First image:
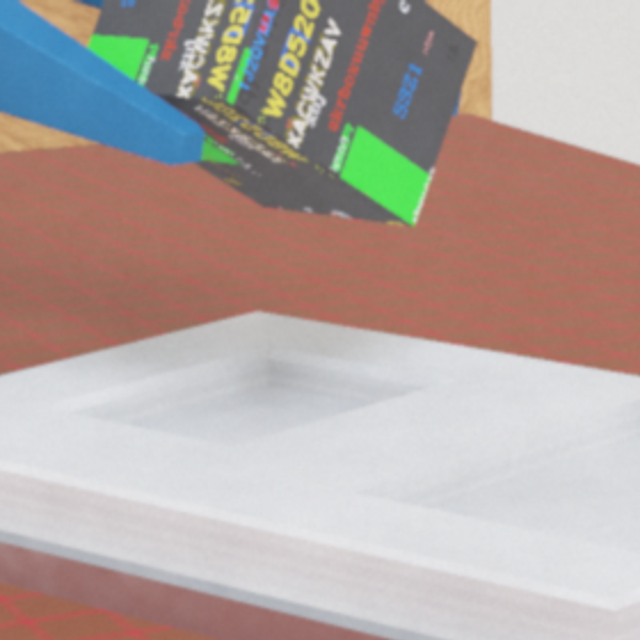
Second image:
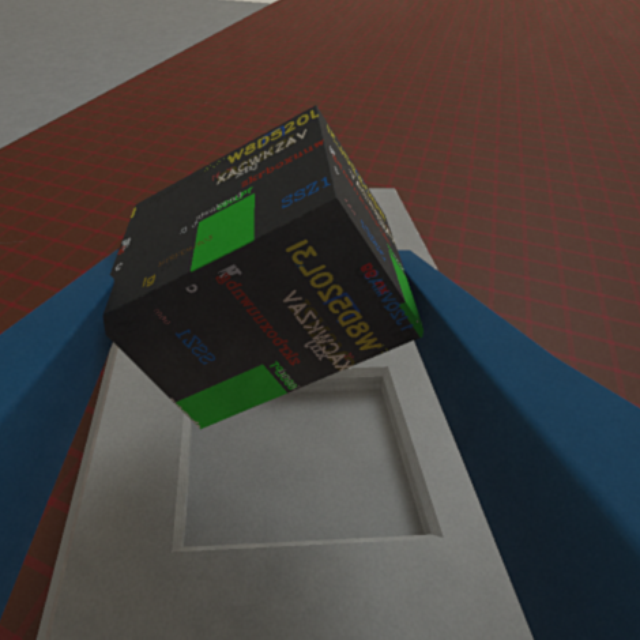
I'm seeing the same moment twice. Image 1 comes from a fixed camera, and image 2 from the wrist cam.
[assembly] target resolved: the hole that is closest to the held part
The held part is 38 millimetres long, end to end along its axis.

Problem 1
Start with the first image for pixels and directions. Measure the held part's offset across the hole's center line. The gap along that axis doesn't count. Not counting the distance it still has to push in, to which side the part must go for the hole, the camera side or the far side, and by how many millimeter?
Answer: To the far side, 1.2 mm.
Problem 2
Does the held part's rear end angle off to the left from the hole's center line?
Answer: no
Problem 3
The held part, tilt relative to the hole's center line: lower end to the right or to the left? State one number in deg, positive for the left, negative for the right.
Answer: 21
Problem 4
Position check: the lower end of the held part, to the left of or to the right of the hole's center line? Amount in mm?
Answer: right, 1.0 mm
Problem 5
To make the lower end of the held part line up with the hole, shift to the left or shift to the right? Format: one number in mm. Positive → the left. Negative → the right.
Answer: 1.0
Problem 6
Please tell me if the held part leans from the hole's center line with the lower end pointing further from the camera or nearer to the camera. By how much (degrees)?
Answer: nearer, 24°
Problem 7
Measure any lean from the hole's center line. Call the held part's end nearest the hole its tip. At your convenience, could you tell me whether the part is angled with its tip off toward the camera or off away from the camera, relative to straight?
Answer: Toward
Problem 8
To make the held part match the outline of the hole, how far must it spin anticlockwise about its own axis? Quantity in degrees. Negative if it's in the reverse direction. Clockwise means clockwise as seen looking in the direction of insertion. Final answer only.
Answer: 3
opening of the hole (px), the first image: [250, 393]
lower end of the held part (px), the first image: [246, 157]
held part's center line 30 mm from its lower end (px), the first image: [298, 9]
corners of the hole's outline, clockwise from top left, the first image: [54, 406], [267, 349], [440, 380], [230, 442]
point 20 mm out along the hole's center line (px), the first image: [246, 290]
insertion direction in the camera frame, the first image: [0.01, 0.93, 0.37]
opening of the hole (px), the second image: [297, 444]
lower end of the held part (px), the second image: [301, 313]
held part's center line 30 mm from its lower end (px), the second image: [235, 227]
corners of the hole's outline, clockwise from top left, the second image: [193, 379], [383, 371], [432, 529], [181, 542]
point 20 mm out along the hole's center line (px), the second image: [298, 392]
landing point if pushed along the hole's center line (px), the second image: [297, 439]
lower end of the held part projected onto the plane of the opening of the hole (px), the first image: [255, 394]
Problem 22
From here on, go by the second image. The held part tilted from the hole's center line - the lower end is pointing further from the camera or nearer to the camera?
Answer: further
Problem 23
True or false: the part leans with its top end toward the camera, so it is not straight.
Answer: True
